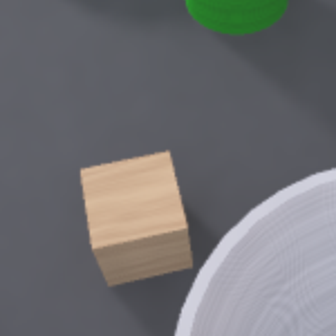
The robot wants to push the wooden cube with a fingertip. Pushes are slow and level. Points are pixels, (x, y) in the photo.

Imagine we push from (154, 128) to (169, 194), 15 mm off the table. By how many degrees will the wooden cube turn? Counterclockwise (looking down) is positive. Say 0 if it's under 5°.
-21

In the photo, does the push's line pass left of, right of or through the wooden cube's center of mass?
Right of it

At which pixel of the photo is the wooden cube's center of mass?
(138, 219)

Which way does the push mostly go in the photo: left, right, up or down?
down
